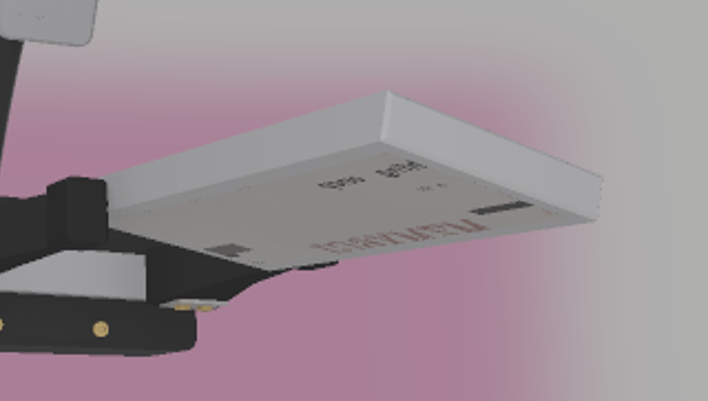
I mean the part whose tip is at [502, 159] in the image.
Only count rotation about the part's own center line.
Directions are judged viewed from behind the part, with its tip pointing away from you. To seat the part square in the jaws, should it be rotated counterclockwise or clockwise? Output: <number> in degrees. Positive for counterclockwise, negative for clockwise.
-10
